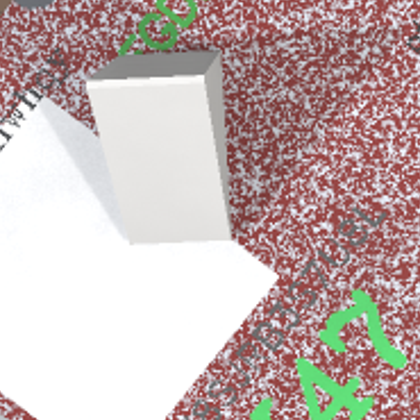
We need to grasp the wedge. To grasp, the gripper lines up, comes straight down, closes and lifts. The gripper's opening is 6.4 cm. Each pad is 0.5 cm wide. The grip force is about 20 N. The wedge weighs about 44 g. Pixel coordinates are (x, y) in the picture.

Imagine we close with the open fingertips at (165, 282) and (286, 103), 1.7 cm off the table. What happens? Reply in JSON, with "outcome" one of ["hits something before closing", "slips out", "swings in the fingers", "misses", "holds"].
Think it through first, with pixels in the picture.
Way in: clear.
The fingers overlap it by 0.3 cm from their tips.
They meet a corner or a slope.
That's too steep for friction to hold.
Answer: {"outcome": "slips out"}
